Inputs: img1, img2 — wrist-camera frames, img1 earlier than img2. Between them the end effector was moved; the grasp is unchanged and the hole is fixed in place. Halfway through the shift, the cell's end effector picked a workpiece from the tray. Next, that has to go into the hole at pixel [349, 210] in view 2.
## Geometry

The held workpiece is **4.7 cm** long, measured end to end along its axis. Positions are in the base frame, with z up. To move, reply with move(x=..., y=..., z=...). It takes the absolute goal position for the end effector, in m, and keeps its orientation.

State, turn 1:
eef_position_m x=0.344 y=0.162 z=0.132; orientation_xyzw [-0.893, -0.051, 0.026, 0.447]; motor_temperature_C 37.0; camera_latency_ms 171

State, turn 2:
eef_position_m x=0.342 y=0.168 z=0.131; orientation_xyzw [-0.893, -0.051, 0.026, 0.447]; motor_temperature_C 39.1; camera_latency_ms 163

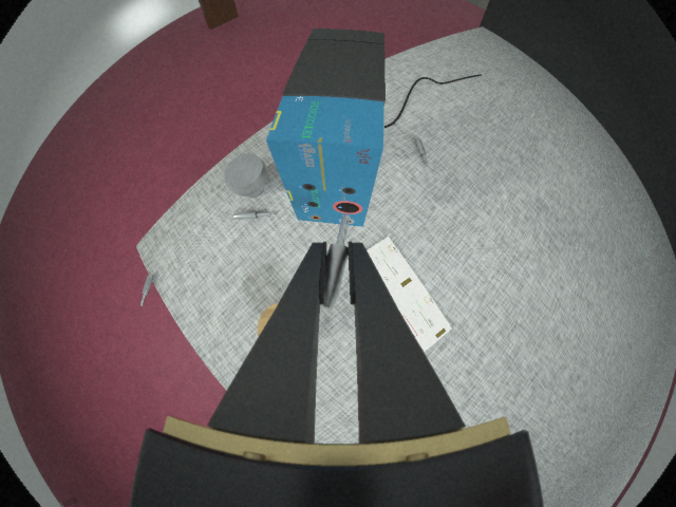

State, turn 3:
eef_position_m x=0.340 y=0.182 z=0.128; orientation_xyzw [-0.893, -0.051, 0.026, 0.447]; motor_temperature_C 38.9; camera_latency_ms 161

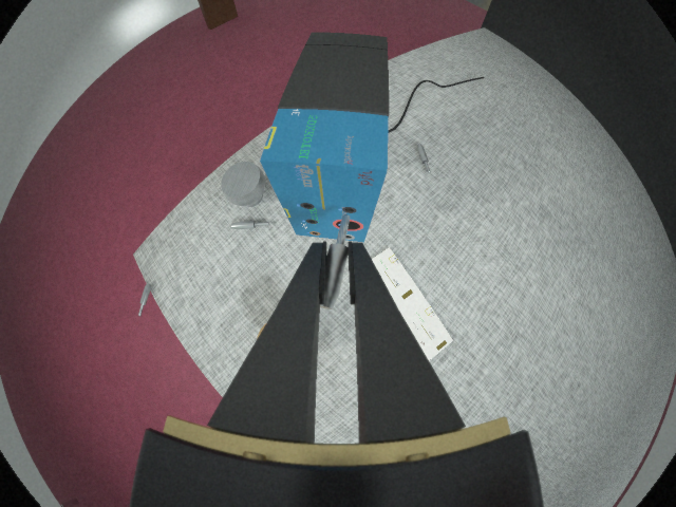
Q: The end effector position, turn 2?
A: x=0.342 y=0.168 z=0.131
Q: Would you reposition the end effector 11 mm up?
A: move(x=0.340, y=0.182, z=0.139)
